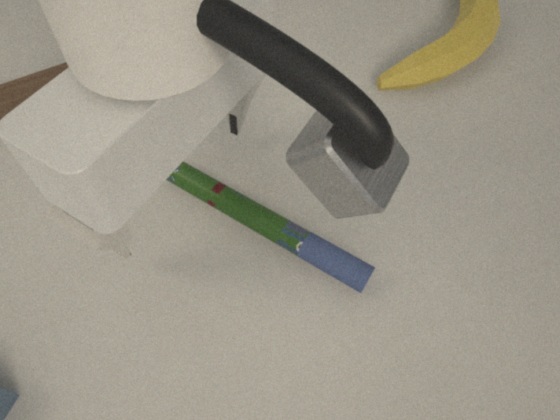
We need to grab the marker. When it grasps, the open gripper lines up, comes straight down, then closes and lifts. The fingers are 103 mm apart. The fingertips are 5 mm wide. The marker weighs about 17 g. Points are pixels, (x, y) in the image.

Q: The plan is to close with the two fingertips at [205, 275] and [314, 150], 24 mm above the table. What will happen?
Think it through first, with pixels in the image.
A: Way in: clear.
Between the pads: nothing. They close 8 mm short of it.
Answer: The fingers miss it, and close on air.
